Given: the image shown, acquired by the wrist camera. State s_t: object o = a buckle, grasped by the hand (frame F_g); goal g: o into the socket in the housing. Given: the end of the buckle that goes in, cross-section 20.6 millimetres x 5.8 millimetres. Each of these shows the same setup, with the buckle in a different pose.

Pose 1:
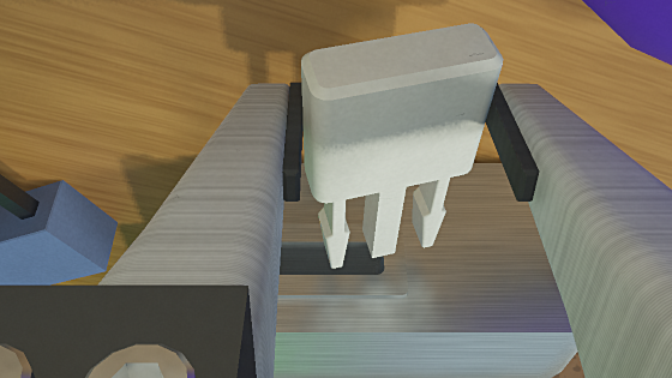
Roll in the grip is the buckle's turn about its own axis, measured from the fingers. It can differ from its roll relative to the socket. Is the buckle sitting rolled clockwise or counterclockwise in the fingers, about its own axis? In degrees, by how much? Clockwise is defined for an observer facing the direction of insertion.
14° counterclockwise
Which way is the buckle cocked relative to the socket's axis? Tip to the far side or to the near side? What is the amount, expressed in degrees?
0°
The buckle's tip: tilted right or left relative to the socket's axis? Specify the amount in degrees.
0°
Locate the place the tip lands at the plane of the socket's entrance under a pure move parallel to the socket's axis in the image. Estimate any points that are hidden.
(375, 260)

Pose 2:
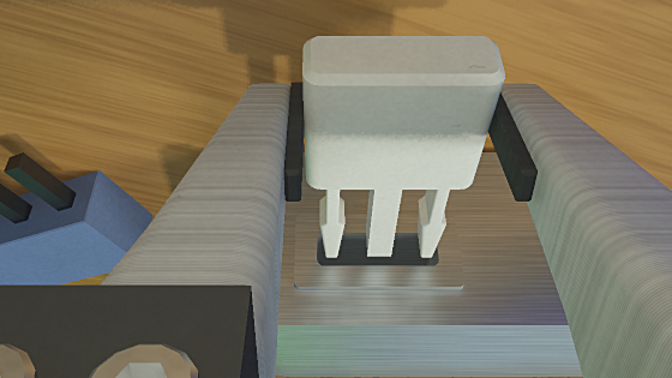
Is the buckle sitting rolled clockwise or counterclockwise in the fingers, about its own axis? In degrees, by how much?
0°
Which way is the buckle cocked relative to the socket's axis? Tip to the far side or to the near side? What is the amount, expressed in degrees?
0°
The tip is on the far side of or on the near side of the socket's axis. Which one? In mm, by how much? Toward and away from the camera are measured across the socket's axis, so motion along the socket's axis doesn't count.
0 mm
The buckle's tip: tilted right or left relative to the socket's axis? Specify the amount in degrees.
0°
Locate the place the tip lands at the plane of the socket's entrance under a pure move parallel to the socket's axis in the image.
(377, 249)

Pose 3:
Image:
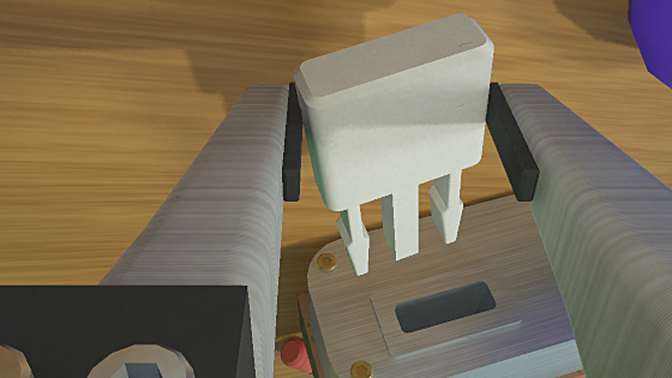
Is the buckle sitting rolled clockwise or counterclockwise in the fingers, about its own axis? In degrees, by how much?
18° counterclockwise
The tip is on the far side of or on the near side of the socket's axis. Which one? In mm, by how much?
6 mm to the near side
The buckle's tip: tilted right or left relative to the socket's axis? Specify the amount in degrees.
5° right
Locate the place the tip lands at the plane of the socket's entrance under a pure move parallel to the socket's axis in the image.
(390, 318)

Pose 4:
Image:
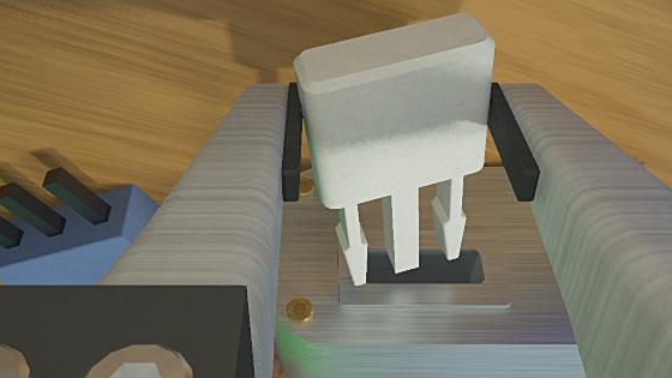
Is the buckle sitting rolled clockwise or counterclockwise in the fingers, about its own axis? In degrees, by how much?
14° counterclockwise
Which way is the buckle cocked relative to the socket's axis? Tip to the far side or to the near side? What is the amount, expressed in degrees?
4° to the near side
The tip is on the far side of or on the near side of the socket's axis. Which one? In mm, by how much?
2 mm to the near side
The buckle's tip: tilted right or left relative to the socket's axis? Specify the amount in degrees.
8° right
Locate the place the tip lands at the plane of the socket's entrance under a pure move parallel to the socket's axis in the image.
(399, 269)

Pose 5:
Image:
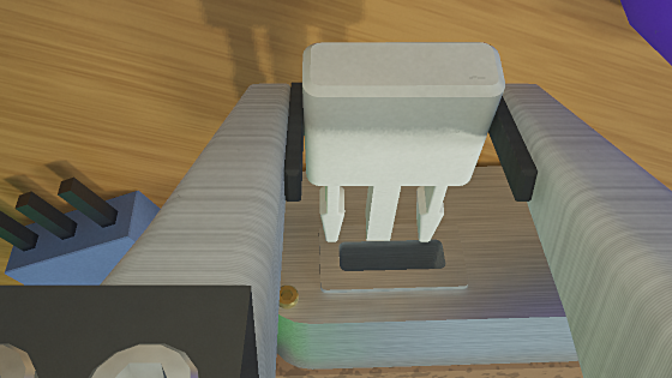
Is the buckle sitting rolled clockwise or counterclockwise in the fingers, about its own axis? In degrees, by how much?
0°
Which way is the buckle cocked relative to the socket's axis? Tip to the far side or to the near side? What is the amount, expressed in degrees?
6° to the far side
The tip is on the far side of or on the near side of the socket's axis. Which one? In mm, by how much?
5 mm to the near side
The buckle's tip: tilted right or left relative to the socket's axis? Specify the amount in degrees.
1° left
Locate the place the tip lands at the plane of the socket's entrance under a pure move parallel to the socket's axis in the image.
(371, 273)

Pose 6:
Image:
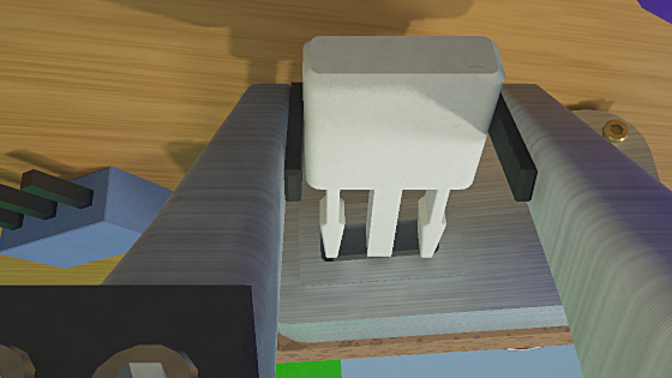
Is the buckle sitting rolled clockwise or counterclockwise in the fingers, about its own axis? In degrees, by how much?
0°
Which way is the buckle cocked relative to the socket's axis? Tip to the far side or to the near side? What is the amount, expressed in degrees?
14° to the near side
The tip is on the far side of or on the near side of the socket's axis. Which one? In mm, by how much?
2 mm to the near side
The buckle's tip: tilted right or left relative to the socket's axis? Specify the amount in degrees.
9° left
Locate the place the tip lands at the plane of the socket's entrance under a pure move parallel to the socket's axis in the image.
(379, 249)

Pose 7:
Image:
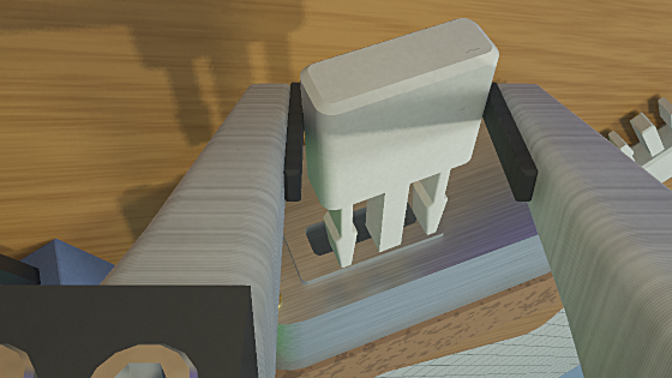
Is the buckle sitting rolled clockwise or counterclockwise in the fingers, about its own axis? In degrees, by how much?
22° counterclockwise
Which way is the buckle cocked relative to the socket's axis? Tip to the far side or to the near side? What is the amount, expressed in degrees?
1° to the far side
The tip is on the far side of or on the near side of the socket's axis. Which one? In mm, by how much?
6 mm to the near side
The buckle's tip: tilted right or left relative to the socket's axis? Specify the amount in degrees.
2° right
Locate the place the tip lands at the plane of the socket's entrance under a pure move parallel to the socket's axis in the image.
(379, 256)
